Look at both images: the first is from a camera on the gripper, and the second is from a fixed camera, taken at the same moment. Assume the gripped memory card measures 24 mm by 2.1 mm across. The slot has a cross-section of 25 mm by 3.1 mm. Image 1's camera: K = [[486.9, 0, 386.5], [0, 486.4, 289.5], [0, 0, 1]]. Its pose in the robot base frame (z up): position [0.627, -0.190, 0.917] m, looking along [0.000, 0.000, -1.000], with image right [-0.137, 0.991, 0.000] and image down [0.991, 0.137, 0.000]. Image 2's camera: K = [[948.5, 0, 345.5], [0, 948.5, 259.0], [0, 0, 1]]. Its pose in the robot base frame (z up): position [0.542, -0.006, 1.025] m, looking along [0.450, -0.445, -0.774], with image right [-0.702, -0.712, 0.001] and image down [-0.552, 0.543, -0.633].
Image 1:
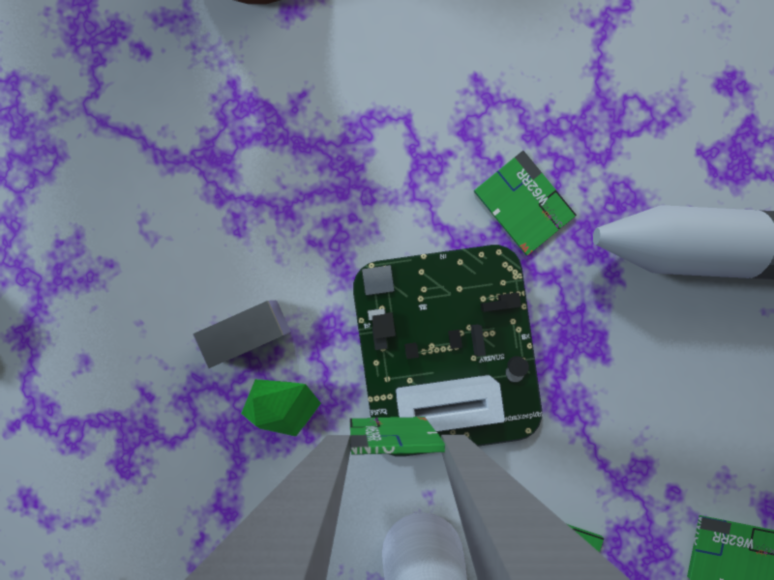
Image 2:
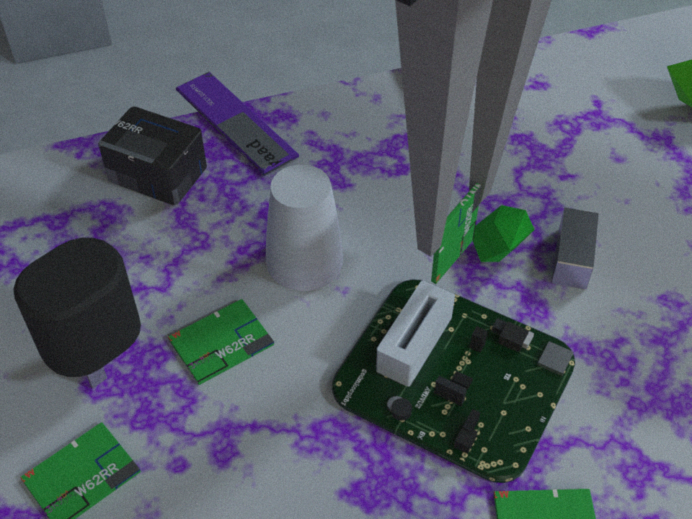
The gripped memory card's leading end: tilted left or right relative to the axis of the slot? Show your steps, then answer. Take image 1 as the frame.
Leading end at [387, 420]
30 mm back along its center line: [397, 447]
If it were straight, that would be at [387, 451]
The difference has a component of 10.1 px right
At about 3.9 px/mm, that's 10.1 / 3.9 = 2.6 mm
Its tail end leans asin(2.6 / 30) = 5° that way, so its leading end points left
Answer: Left

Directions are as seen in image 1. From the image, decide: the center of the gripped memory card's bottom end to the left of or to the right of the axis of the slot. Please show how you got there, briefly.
Leading end at [387, 420], slot at [450, 409]
Gap along the axis ≈ 12.8 mm
Pushed straight in, it lands at [387, 410]
Its miss has a component of 63.1 px left
Scale that way ≈ 2.9 px/mm
Offset = 63.1 / 2.9 = 21.8 mm
Answer: Left

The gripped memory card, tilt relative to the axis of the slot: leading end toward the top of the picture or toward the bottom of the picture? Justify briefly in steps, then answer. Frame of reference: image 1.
Leading end at [387, 420]
30 mm back along its center line: [397, 447]
If it were straight, that would be at [387, 451]
The difference has a component of 4.4 px toward the top of the picture
At about 3.9 px/mm, that's 4.4 / 3.9 = 1.1 mm
Its tail end leans asin(1.1 / 30) = 2° that way, so its leading end points toward the bottom of the picture
Answer: Down

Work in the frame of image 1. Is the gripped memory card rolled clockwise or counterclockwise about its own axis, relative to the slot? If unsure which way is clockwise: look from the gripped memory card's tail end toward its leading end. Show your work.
Across its leading end, its midline runs from [349, 421] to [424, 419]
Matched to the slot, that would run from [350, 426] to [424, 414]
So it's rolled about 8° clockwise
Answer: Clockwise
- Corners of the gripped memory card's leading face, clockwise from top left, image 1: [349, 418], [424, 416], [424, 423], [349, 424]
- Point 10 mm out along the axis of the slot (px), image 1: [454, 416]
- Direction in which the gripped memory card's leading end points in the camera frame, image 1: [-0.09, 0.04, 1.00]
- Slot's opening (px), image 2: [416, 321]
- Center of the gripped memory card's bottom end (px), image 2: [452, 260]
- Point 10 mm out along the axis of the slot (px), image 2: [418, 304]
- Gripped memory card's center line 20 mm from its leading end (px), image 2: [456, 227]
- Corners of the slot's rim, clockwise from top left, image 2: [428, 295], [436, 298], [404, 348], [396, 345]
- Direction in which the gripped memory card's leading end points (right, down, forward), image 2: [0.02, 0.56, 0.83]
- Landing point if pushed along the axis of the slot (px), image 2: [449, 282]

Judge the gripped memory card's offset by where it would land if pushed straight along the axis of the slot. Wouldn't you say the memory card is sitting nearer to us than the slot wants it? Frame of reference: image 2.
No

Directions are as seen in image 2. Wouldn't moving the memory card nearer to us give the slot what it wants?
Yes
